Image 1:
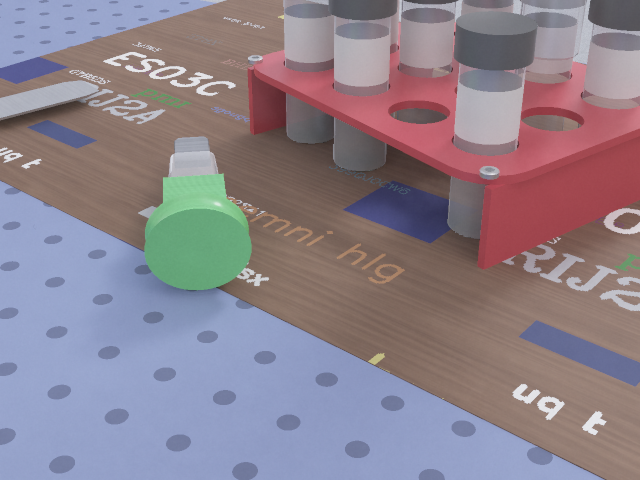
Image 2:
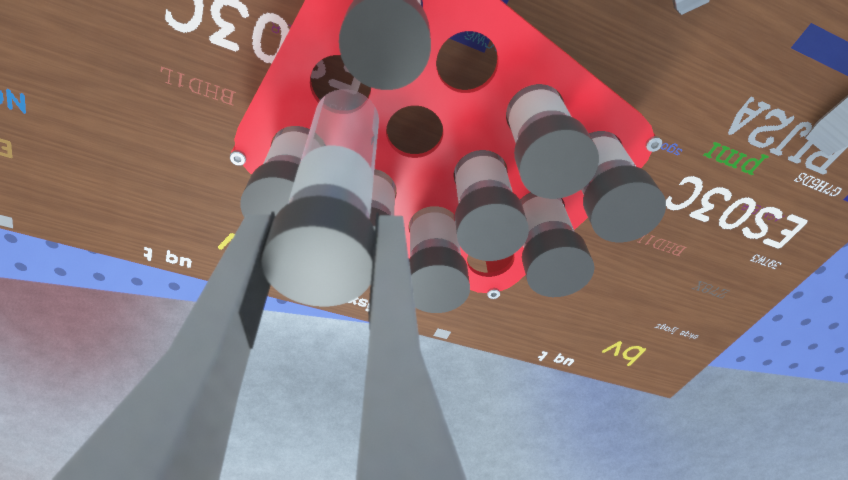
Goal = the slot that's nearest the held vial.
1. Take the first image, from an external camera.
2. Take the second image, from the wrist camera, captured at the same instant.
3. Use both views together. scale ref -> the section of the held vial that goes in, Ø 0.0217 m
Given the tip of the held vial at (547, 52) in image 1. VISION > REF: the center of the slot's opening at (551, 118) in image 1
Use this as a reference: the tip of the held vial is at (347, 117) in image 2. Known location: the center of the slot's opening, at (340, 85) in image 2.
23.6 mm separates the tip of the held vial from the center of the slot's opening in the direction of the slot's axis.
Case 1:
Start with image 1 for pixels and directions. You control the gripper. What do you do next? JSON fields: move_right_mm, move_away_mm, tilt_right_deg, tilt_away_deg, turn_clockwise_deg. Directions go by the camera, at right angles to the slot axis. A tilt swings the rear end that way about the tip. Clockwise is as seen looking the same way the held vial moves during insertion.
{"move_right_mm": 4.5, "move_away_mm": -2.4, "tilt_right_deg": 0, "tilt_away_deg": -3, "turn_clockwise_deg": 0}
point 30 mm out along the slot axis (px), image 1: (562, 38)
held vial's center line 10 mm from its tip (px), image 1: (550, 24)
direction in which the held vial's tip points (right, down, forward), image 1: [-0.01, 0.89, 0.46]
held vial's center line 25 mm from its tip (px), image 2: (340, 156)
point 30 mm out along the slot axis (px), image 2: (331, 120)
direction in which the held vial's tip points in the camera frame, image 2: [-0.02, -0.65, 0.76]
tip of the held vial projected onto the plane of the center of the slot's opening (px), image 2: (353, 90)
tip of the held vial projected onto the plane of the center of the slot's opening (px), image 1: (539, 115)
